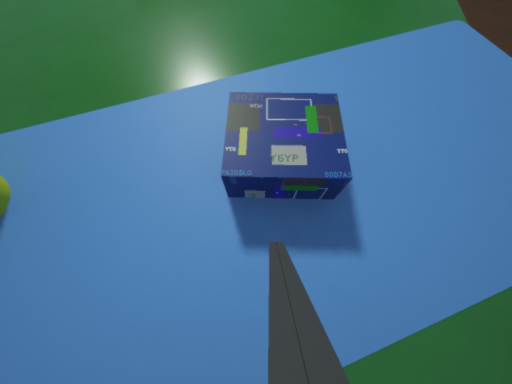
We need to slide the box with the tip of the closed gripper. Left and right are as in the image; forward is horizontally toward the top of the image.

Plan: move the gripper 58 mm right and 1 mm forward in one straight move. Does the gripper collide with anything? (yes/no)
no
